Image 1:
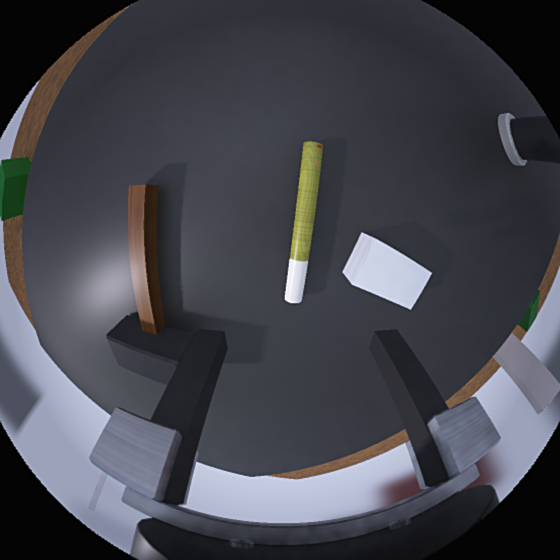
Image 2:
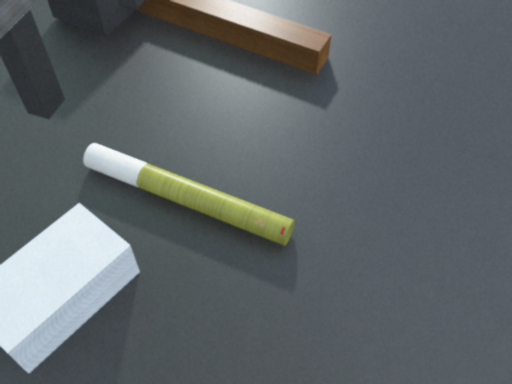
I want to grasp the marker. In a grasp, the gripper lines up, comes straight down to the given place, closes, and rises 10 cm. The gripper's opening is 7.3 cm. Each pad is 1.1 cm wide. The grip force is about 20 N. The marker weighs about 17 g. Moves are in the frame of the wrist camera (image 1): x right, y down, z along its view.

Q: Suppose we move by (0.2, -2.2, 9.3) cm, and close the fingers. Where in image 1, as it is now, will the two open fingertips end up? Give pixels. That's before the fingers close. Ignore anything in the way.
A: (254, 287) and (330, 288)

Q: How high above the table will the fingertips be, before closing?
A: 0.6 cm

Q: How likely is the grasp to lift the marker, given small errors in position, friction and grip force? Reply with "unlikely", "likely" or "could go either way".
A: likely

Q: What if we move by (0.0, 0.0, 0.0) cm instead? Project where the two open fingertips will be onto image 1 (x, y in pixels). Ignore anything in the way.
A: (226, 338) and (370, 338)

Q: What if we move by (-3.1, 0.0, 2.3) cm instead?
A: (189, 325) and (305, 330)
